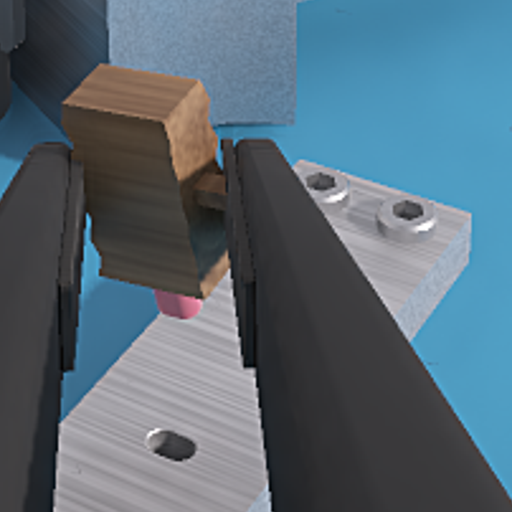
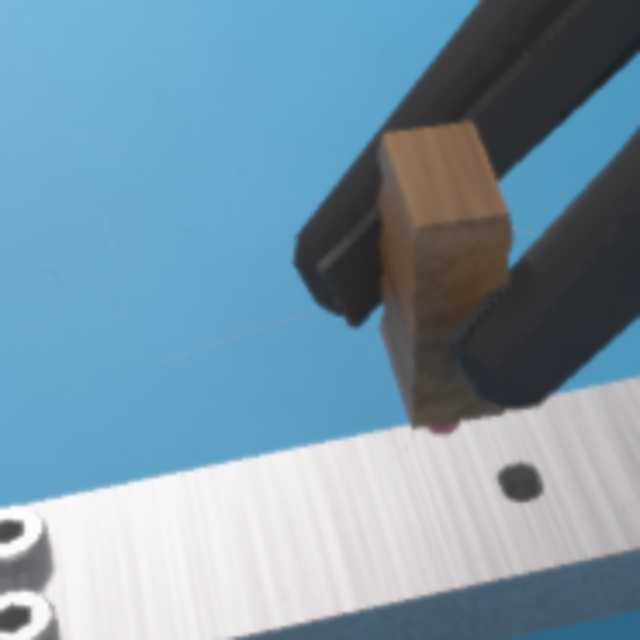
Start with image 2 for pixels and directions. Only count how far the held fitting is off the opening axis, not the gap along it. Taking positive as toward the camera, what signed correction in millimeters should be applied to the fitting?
-4 mm
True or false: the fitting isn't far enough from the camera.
True
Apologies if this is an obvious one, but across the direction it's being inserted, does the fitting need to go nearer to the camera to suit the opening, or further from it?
further
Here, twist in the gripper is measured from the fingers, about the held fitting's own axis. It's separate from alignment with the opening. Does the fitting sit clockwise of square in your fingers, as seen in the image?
Yes
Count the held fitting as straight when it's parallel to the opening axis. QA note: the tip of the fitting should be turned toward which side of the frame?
Right
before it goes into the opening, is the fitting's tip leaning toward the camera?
no
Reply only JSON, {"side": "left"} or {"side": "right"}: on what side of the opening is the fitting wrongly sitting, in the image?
{"side": "left"}
